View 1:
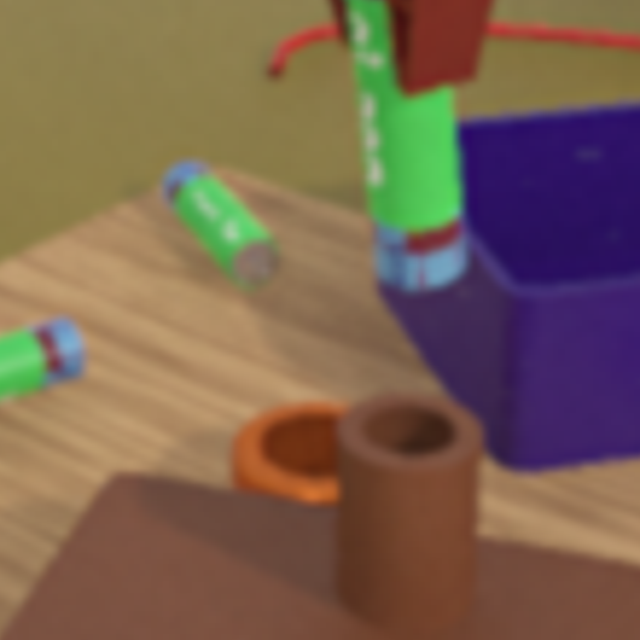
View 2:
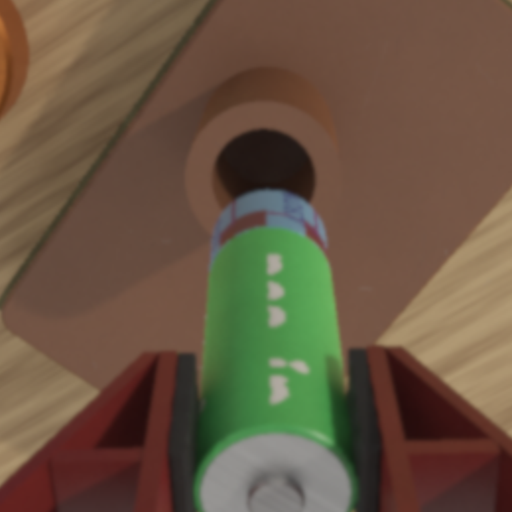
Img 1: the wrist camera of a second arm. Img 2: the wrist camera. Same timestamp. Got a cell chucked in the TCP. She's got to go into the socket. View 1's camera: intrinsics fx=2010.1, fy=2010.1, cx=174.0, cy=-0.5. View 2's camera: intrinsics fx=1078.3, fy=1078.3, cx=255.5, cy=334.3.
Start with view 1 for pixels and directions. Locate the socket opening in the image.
(409, 429)

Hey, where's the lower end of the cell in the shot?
(420, 265)

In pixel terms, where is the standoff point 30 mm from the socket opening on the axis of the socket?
(414, 268)

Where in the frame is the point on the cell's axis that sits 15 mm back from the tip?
(412, 184)

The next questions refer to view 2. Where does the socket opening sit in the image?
(263, 180)

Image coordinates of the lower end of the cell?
(268, 241)

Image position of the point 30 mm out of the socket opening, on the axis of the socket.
(259, 242)

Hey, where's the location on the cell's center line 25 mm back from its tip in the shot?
(271, 344)

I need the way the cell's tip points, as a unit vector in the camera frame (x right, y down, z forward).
[0.00, -0.51, 0.86]

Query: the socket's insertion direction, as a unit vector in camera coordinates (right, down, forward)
[0.02, -0.39, 0.92]

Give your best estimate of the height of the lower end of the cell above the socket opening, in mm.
30.9 mm

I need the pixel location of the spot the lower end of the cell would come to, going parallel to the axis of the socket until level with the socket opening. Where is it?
(271, 178)

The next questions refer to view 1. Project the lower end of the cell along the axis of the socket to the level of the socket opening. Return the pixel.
(414, 433)

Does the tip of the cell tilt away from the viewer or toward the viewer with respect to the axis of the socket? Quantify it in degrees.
away, 5 degrees

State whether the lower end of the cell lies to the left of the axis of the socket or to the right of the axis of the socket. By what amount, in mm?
right, 0.8 mm

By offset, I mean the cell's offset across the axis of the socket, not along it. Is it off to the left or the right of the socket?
right

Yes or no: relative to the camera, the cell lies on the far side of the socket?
No

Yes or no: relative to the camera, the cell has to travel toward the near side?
No

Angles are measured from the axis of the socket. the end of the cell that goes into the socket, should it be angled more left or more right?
left

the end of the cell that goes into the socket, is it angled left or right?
right

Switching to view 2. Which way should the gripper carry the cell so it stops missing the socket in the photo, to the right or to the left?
It should carry it to the left.

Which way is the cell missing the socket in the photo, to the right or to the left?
It's missing it to the right.
